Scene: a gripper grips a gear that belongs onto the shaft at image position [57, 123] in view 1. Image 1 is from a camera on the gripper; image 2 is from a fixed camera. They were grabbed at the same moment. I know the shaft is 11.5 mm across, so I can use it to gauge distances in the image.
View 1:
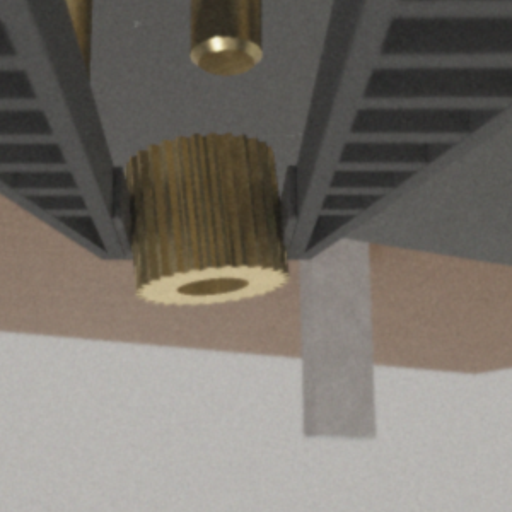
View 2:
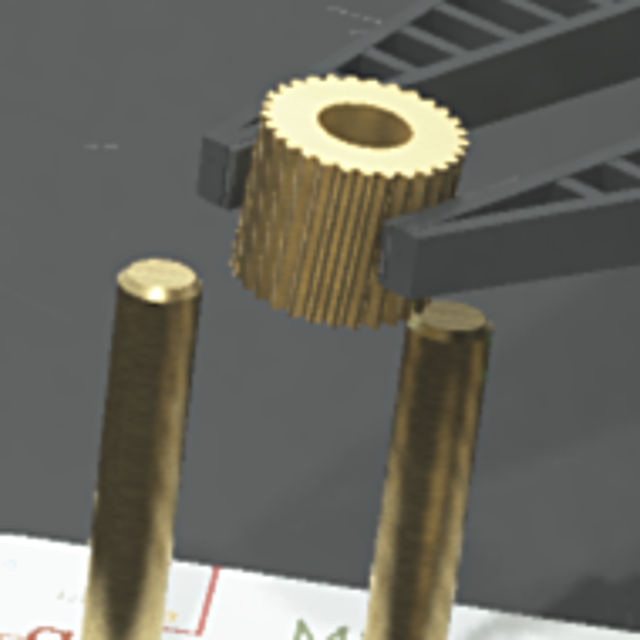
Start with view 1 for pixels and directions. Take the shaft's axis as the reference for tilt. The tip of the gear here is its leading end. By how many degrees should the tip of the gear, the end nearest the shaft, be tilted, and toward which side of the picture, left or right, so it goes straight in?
5.8° to the right
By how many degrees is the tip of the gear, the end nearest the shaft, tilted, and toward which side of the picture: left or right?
5.8° to the left
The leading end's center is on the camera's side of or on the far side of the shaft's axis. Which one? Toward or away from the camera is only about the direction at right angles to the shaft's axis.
Camera's side
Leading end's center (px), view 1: [199, 162]
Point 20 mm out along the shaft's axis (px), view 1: [53, 226]
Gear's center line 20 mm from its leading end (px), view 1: [211, 270]
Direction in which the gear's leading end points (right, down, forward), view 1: [-0.10, -0.97, 0.23]
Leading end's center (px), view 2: [331, 277]
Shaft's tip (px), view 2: [161, 274]
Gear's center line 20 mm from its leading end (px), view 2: [360, 145]
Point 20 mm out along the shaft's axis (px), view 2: [176, 140]
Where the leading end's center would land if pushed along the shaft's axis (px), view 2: [323, 339]
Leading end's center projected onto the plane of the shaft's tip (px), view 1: [199, 114]
